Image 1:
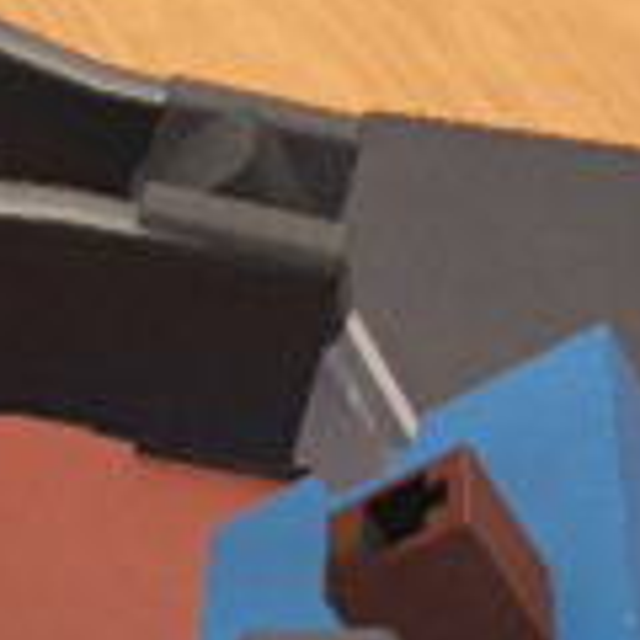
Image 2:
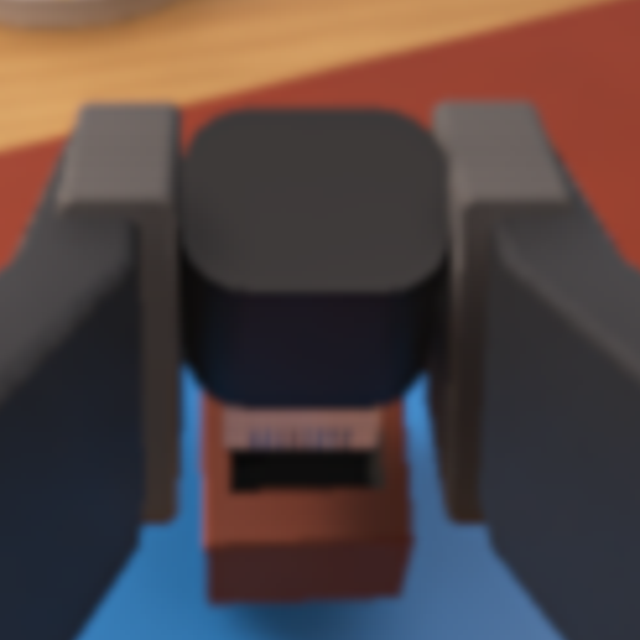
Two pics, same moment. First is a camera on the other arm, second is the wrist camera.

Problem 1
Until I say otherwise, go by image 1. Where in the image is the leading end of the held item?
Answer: (364, 455)
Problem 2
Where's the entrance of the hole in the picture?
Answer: (393, 516)
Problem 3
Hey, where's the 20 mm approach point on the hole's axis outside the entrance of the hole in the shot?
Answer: (286, 356)
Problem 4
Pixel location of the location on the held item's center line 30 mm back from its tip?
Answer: (215, 201)
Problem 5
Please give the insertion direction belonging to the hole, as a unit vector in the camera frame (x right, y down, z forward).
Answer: [0.56, 0.72, 0.40]
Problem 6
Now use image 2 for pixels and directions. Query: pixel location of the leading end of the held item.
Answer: (298, 409)
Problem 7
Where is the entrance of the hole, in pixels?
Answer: (304, 447)
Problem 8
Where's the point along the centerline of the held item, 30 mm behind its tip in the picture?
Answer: (312, 228)
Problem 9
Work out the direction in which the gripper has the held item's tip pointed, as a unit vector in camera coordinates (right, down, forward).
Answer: [-0.01, 0.47, 0.88]
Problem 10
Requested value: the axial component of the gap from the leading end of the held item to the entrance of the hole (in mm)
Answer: 7 mm
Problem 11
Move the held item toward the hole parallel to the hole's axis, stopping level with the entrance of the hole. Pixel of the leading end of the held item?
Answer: (296, 438)
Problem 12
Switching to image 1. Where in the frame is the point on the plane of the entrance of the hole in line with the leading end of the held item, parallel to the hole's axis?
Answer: (400, 509)
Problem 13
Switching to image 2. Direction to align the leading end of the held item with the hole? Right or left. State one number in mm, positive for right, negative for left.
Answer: 1
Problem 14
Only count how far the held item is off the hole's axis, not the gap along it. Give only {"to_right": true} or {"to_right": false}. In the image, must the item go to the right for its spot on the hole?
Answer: {"to_right": true}
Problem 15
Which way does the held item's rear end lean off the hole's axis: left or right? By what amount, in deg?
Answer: 0 degrees
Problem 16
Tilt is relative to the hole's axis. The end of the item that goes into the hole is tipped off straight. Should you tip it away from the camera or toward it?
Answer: away
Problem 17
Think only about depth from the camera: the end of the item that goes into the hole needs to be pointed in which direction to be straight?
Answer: Away from the camera
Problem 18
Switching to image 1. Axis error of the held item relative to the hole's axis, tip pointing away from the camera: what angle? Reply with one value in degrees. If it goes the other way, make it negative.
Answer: 1
